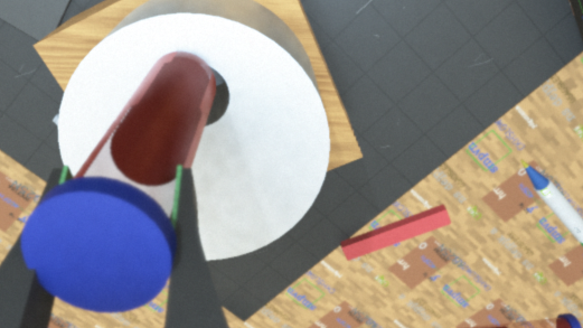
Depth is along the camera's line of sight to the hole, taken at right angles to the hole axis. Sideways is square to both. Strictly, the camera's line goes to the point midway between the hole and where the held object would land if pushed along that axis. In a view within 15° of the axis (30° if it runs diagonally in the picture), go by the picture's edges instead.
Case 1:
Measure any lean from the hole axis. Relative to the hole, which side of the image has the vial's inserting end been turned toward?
Right

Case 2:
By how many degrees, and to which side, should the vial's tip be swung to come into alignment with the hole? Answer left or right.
2 degrees, left

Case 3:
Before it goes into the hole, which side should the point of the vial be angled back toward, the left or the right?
It should be angled back toward the left.

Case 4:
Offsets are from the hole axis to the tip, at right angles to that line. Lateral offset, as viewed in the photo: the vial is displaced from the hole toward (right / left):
Left

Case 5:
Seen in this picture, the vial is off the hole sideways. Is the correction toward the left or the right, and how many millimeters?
Toward the right, 6.1 mm

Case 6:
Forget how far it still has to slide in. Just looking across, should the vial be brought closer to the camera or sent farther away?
farther away

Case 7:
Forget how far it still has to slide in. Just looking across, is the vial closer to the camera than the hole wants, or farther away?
closer
